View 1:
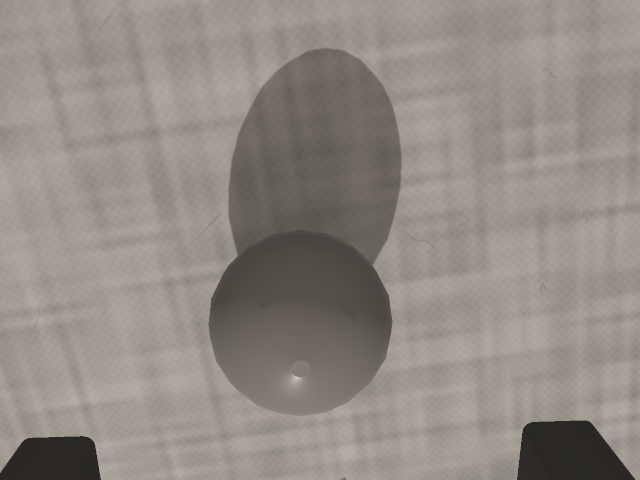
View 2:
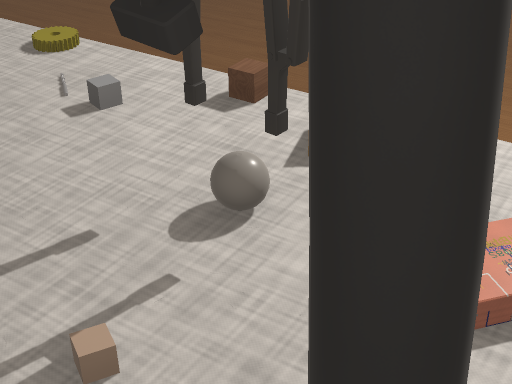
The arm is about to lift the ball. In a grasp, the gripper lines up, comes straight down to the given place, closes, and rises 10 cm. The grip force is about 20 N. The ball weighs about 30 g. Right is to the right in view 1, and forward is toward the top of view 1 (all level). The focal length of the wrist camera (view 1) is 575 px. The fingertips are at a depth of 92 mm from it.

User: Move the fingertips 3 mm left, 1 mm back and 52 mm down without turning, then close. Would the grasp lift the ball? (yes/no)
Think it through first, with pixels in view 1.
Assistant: Open fingertips: (159, 326) and (431, 319)
Their height above the table: 26 mm
Way in: clear.
The fingers overlap it by 20 mm from their tips.
Width at the pads: 44 mm
Once gripped, the pads press on it about 10° from head-on.
Weight: about 30 g
Center of mass: (300, 320), 1 mm horizontally from the middle of where it's gripped
The pads can hold that.
Answer: yes

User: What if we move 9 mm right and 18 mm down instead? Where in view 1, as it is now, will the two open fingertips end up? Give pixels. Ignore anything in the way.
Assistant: (181, 402) and (531, 392)

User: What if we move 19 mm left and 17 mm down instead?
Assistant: (28, 409) and (387, 398)
